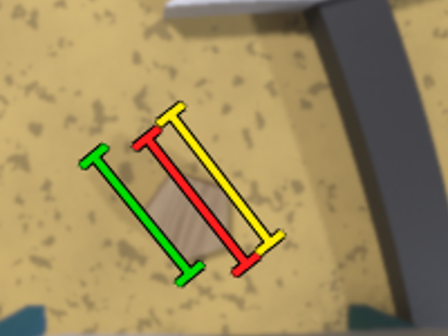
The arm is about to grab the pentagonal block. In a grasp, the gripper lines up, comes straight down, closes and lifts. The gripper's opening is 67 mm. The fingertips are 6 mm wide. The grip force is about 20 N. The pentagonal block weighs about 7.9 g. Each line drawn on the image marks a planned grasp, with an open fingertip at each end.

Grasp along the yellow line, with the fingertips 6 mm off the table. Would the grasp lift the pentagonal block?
No
